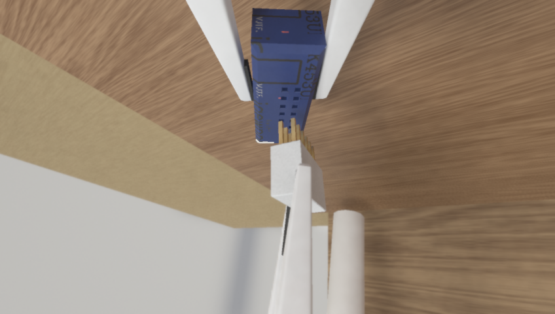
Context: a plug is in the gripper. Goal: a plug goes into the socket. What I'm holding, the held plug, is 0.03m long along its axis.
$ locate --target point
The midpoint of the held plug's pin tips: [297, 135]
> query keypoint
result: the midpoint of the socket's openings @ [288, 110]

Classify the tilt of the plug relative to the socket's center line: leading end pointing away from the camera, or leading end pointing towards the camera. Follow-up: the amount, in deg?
3 deg towards

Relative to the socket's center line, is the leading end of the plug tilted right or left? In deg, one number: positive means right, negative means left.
0

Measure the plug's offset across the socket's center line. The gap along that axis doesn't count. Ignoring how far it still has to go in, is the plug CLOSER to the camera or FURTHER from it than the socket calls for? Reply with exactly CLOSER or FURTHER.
FURTHER

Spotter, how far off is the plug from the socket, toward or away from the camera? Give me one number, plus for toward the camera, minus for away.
-4 mm

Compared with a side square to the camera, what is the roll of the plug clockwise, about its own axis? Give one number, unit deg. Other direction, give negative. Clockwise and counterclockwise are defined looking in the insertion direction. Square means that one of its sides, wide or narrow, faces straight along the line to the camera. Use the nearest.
-17

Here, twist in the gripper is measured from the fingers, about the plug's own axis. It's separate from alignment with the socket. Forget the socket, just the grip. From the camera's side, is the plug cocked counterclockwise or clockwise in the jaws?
counterclockwise

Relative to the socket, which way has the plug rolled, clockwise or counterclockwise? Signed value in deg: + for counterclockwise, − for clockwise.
26

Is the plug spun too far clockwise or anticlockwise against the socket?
anticlockwise
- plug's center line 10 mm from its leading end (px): [299, 156]
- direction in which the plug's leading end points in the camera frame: [-0.02, -0.91, 0.42]
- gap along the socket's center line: 11 mm
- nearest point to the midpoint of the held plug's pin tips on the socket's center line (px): [289, 131]
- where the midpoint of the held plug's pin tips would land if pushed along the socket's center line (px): [296, 115]
